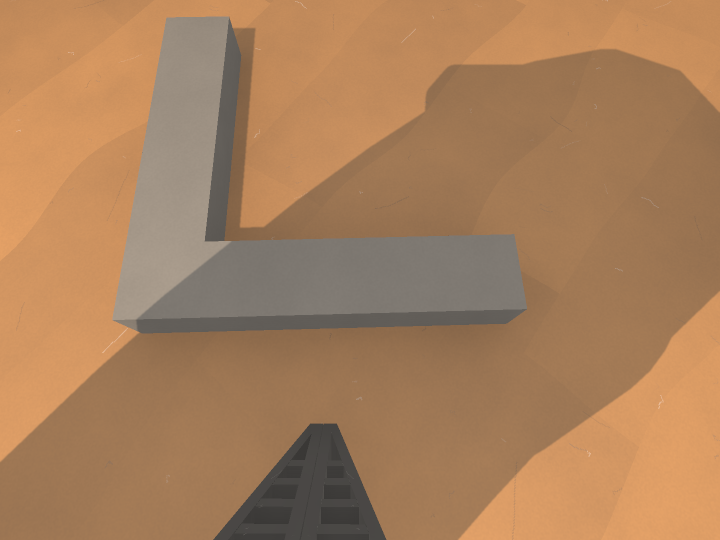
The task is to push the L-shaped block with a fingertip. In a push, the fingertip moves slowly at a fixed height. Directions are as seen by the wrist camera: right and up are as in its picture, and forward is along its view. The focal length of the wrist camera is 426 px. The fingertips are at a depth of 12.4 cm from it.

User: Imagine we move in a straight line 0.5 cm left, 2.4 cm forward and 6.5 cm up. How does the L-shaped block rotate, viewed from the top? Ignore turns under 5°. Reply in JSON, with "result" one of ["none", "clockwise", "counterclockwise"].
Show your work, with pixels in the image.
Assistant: The push goes from (323, 444) to (316, 229).
In the image, it goes mostly up.
The center of mass is at (261, 213).
The push's line passes right of the center of mass.
Pushing up, right of the center of mass, turns it counterclockwise.
Answer: {"result": "counterclockwise"}

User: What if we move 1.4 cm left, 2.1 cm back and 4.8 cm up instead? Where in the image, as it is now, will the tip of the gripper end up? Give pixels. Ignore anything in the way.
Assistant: (256, 280)
